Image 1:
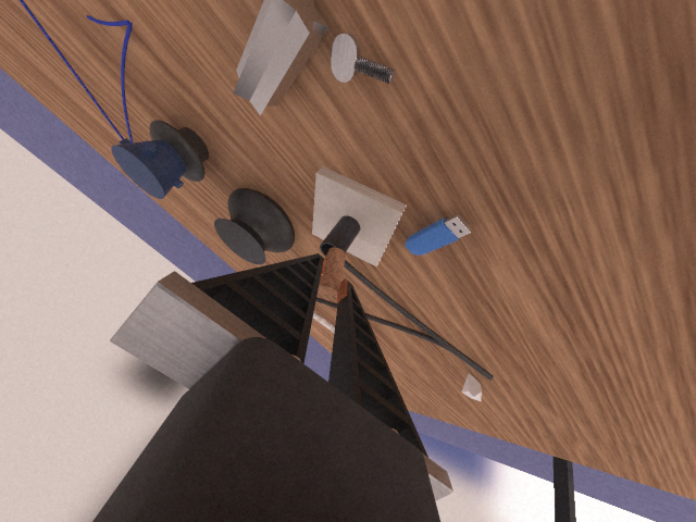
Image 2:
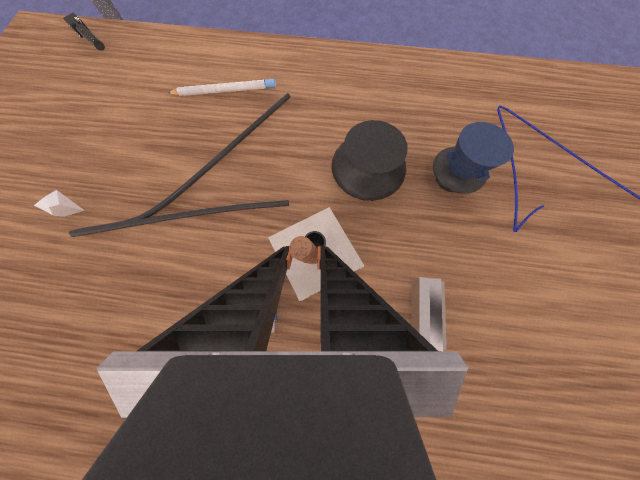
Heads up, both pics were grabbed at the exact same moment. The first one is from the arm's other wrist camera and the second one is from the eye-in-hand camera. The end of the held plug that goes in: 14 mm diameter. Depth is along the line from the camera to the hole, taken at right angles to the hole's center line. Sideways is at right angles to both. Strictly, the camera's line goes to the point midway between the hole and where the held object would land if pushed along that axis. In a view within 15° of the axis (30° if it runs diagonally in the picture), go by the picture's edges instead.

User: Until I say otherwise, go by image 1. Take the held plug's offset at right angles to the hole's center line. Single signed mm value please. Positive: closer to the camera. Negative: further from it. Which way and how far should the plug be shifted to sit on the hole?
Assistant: -12.8
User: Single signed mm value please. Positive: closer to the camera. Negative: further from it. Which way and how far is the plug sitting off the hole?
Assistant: 12.8
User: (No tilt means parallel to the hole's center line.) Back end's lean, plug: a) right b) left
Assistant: a
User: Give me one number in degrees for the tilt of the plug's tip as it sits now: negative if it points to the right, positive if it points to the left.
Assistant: +15.9°
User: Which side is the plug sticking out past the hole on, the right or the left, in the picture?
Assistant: right
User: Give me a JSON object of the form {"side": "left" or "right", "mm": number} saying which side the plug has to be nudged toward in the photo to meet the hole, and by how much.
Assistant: {"side": "left", "mm": 3.6}
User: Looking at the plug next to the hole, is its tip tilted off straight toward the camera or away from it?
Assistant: Its tip is tilted off toward the camera.
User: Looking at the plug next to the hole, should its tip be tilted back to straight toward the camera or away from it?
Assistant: Its tip should be tilted back away from the camera.
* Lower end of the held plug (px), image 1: [337, 252]
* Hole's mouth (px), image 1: [330, 251]
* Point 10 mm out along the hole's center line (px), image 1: [323, 261]
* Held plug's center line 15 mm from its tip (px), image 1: [331, 272]
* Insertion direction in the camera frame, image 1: [0.44, -0.69, 0.57]
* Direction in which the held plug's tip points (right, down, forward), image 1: [0.23, -0.86, 0.46]
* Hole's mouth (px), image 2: [314, 241]
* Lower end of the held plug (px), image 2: [313, 257]
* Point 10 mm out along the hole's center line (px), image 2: [314, 237]
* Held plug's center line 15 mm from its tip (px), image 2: [306, 252]
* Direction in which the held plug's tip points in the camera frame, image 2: [0.29, 0.29, 0.91]
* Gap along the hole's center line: 5.9 mm
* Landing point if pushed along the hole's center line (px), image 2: [313, 258]
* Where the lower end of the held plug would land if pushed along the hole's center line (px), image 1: [341, 246]
